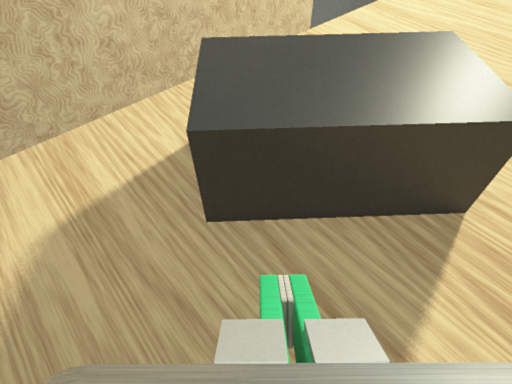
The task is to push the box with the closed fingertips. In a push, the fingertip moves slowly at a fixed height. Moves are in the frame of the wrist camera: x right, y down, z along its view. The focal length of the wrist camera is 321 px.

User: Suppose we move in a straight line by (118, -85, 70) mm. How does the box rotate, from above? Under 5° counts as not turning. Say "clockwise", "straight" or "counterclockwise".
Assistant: counterclockwise

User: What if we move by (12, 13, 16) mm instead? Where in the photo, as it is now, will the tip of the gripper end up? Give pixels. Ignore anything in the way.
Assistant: (304, 310)

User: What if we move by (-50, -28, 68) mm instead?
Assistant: (194, 217)

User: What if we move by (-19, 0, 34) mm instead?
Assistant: (241, 274)

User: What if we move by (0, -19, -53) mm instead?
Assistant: (299, 289)

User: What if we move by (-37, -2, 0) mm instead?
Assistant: (195, 290)
